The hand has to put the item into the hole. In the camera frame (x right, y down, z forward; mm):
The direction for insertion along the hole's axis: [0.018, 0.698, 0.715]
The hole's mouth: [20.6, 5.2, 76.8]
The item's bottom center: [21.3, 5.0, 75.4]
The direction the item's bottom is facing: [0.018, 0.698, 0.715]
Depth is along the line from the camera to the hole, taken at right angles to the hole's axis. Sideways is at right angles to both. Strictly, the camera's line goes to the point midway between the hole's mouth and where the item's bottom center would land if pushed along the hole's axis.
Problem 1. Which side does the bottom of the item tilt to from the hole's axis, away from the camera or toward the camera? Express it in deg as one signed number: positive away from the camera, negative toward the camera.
0

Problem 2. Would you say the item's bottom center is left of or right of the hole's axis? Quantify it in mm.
right, 1.0 mm

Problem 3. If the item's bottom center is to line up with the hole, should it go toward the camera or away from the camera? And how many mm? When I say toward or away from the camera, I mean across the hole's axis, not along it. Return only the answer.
away, 0.5 mm
